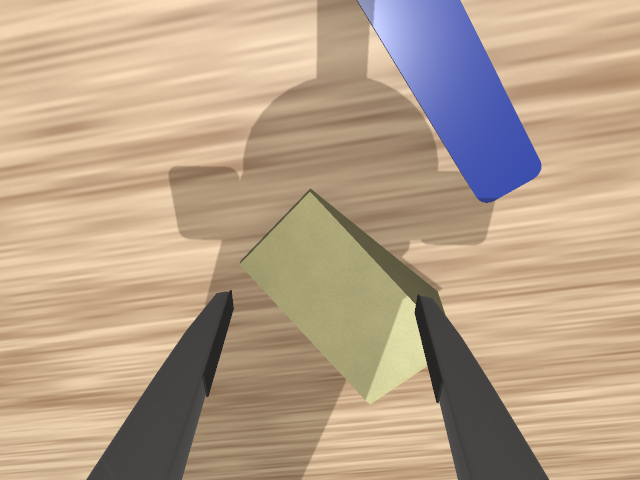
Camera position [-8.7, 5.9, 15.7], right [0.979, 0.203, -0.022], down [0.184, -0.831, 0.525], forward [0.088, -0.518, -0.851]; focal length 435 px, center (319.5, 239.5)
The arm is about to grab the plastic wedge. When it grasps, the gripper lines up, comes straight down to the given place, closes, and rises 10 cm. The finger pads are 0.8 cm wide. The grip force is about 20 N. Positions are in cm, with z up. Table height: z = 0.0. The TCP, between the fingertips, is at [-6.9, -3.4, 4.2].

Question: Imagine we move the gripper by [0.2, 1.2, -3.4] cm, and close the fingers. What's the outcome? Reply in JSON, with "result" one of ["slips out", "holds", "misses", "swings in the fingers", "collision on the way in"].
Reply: {"result": "slips out"}
